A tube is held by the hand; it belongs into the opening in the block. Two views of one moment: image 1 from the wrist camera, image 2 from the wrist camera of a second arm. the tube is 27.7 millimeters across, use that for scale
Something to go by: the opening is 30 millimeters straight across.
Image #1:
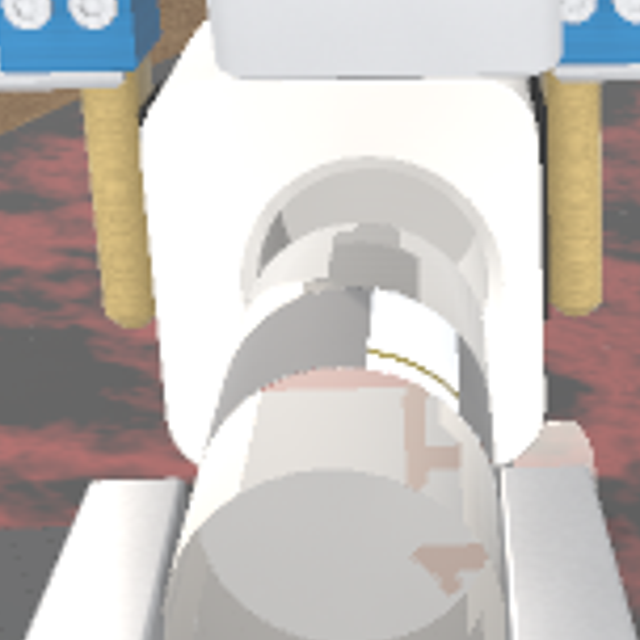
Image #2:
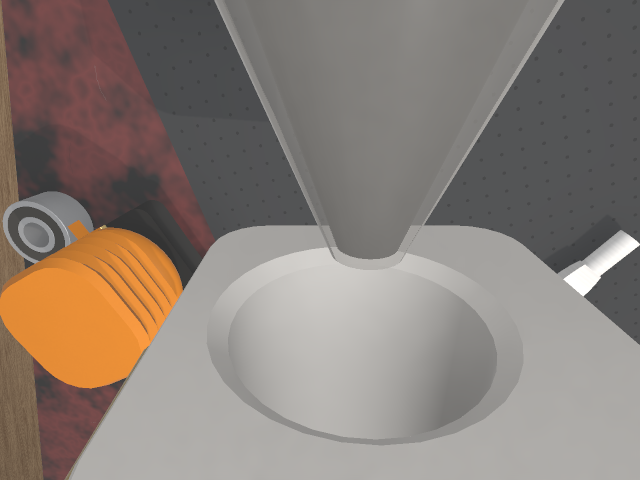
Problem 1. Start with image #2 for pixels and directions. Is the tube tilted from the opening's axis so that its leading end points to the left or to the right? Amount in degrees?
0.0 deg
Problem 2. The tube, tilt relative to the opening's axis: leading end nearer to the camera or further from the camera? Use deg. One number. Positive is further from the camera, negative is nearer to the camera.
0.0
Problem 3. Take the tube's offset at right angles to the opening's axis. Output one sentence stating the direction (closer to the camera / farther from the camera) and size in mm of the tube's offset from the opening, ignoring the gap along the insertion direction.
The tube is 3.5 mm closer to the camera.
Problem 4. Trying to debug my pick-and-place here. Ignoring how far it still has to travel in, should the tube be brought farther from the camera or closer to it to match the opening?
Farther
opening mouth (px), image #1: [373, 286]
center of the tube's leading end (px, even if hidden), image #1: [370, 280]
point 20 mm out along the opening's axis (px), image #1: [369, 333]
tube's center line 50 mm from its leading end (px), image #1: [356, 416]
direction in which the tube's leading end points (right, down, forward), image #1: [-0.10, -0.42, 0.90]
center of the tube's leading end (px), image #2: [366, 252]
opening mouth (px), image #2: [359, 309]
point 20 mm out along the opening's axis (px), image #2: [368, 131]
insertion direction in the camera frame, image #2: [0.00, 0.91, 0.42]
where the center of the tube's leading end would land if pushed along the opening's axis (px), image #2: [362, 329]
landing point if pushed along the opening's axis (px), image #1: [372, 260]
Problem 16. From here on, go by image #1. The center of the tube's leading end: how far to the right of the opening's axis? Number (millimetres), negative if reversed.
-0.5
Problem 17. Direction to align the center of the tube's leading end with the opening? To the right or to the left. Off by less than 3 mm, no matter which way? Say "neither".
neither
